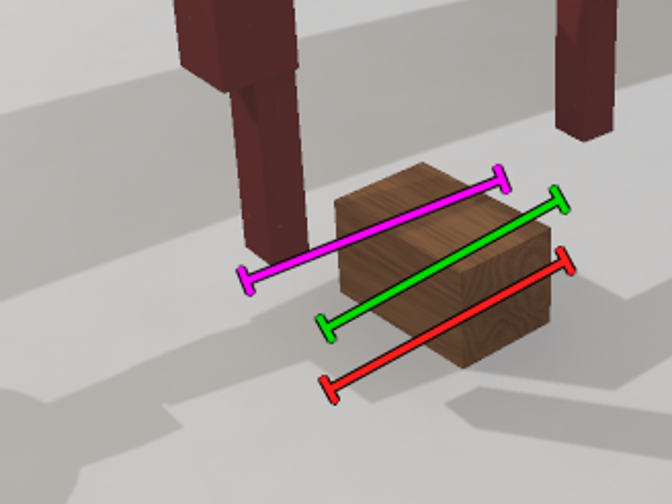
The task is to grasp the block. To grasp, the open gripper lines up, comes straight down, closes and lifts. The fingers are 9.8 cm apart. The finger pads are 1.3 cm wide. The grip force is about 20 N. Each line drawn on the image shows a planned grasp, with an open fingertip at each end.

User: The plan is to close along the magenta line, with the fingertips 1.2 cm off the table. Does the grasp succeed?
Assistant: No.
